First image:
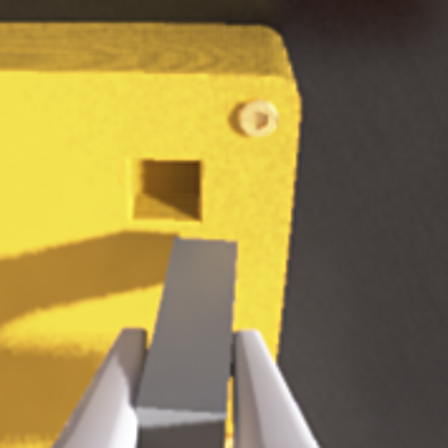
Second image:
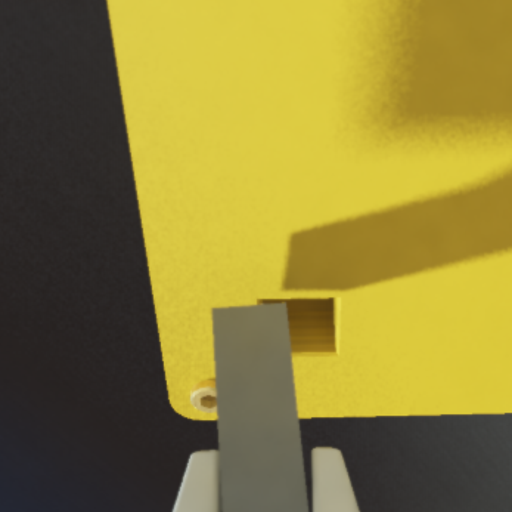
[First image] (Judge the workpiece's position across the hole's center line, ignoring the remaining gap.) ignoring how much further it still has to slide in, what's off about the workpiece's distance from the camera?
it's too far
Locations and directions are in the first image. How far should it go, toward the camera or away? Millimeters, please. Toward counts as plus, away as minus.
+7.1 mm
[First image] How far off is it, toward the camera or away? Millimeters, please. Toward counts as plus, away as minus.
-7.1 mm
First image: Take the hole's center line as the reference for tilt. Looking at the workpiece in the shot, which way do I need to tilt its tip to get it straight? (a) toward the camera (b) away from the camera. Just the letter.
a
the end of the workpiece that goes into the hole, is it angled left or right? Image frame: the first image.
right
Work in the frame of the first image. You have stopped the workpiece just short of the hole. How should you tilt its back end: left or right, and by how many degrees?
Right, 4°
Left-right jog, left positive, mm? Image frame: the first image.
5.8 mm
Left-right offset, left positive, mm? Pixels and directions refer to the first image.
-5.8 mm
